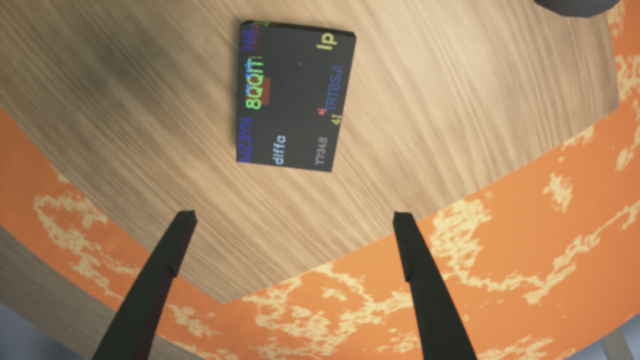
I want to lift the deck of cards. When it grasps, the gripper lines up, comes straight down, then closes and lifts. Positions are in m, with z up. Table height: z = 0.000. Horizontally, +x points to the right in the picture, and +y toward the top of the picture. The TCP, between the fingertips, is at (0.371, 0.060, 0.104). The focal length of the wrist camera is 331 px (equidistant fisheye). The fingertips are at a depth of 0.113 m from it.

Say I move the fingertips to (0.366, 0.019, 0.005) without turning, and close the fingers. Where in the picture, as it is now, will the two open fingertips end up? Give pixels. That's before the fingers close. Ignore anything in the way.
(246, 161) and (351, 161)

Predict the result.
It slips out as the fingers close.

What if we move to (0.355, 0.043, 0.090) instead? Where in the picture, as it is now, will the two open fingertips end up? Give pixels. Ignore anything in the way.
(181, 221) and (343, 224)

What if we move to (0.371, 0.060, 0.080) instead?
(212, 176) and (383, 177)
